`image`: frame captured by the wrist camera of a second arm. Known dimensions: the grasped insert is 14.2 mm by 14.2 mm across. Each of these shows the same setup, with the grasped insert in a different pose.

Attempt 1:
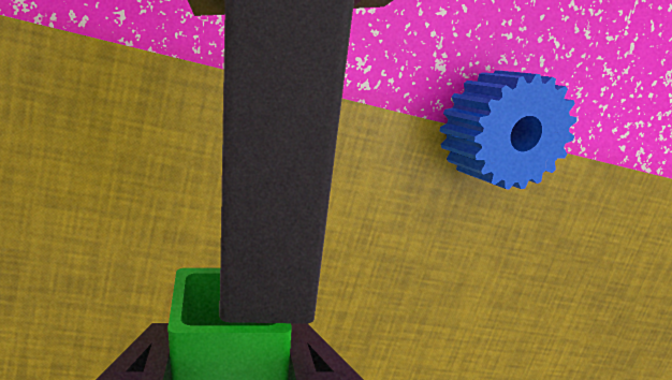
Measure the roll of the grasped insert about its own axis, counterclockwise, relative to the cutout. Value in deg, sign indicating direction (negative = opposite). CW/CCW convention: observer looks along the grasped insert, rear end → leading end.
0
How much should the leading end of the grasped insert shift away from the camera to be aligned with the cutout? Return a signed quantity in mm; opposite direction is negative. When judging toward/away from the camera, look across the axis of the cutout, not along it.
0.0
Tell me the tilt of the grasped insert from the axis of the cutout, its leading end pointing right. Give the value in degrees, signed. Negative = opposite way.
-1
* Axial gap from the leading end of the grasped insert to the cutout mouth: 0.7 mm

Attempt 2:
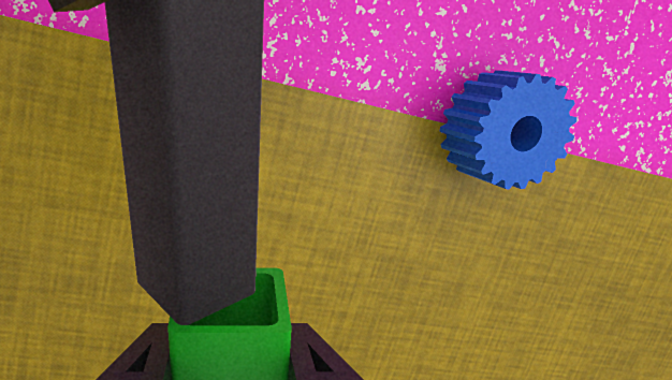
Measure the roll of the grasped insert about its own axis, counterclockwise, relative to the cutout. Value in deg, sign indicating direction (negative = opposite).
+36
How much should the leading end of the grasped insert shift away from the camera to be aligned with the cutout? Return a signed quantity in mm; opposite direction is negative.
-0.6
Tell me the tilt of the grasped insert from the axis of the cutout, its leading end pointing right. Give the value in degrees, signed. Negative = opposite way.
0
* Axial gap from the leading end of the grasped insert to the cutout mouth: 2.1 mm

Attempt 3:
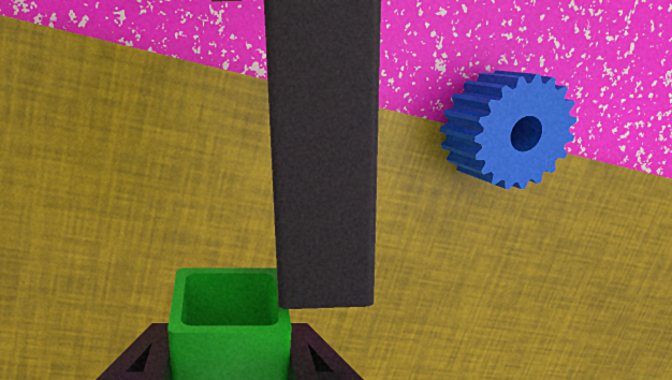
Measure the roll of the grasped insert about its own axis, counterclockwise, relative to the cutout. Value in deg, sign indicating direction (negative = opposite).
-4
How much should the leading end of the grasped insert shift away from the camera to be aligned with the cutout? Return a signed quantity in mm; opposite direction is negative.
-2.4
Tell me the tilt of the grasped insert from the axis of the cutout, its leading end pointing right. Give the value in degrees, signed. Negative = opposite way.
+5
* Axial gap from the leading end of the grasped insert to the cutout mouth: 1.4 mm

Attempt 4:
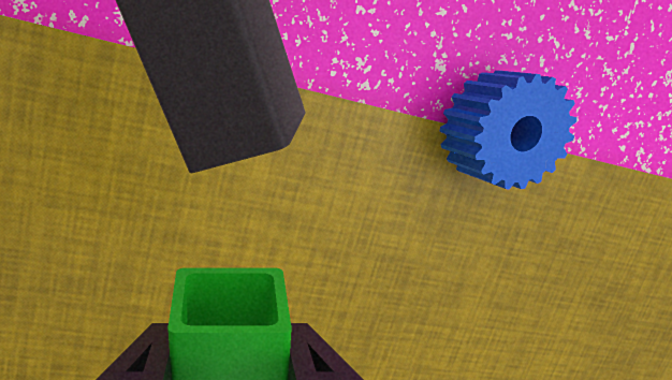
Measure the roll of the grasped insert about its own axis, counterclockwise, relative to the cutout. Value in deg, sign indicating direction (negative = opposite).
-16
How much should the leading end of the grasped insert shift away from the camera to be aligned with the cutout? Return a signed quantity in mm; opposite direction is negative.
+0.8
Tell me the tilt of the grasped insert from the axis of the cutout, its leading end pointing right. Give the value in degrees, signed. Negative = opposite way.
+21
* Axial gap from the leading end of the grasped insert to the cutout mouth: 26.0 mm

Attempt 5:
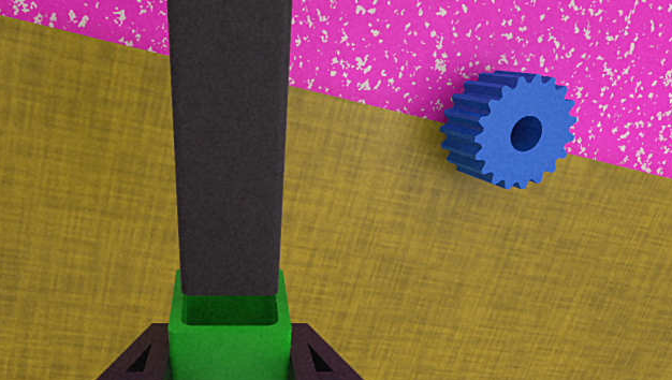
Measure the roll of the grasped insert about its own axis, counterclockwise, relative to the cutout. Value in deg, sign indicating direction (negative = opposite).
0
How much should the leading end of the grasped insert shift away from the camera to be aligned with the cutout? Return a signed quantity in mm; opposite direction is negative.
0.0
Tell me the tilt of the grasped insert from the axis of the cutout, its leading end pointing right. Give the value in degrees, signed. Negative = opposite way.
0
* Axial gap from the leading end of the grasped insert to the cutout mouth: 5.2 mm

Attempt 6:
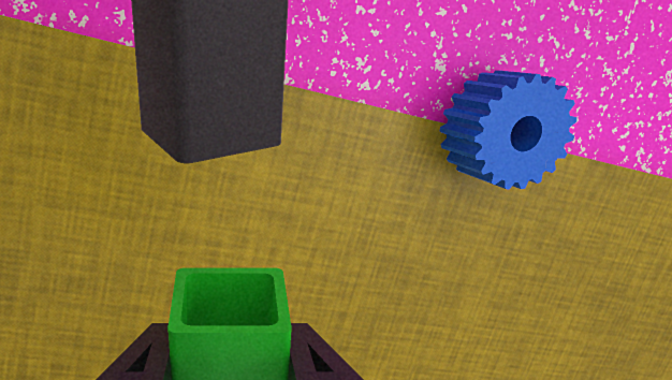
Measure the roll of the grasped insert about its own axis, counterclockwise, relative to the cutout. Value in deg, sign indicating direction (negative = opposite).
+27
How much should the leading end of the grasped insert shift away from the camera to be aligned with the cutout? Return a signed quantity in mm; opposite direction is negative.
+3.9
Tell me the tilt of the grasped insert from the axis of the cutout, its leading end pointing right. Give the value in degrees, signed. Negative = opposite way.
0
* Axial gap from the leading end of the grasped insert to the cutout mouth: 27.8 mm

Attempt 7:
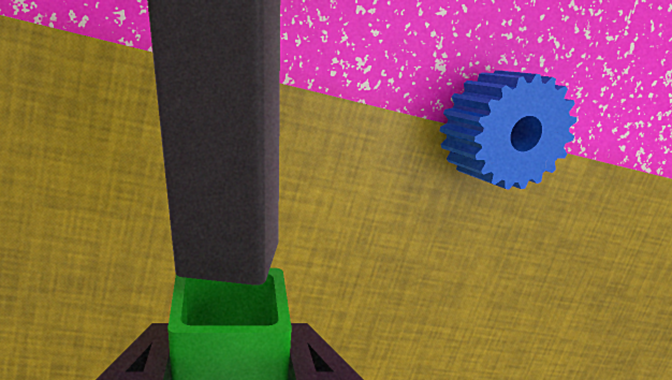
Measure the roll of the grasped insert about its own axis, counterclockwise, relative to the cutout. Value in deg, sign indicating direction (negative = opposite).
-14
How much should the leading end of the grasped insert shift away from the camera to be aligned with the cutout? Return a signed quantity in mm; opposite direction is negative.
-4.3
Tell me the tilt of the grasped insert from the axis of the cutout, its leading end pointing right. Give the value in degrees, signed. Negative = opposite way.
+2
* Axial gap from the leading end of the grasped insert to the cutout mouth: 5.0 mm

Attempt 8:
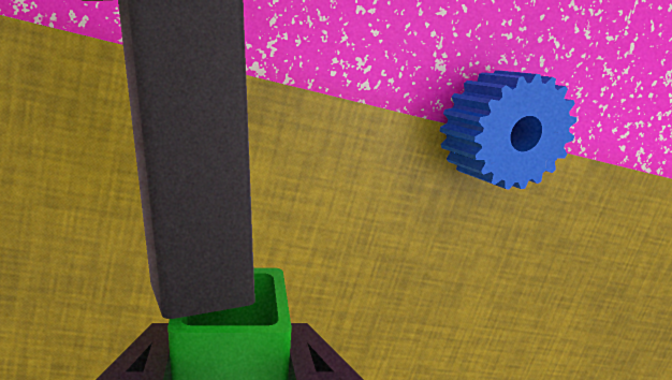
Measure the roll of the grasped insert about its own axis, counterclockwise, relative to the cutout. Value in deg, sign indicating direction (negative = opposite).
+15
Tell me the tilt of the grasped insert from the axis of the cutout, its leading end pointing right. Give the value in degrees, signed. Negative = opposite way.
+3
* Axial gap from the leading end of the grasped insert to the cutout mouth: 1.2 mm
